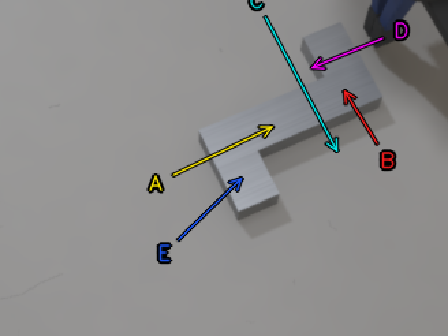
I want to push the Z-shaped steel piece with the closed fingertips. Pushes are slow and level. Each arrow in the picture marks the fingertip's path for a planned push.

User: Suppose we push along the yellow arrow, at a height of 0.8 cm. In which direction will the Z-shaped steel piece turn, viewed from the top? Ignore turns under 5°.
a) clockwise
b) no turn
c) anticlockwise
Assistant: b

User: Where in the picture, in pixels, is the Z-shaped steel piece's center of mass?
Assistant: [290, 118]

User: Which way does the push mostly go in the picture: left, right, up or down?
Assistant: right
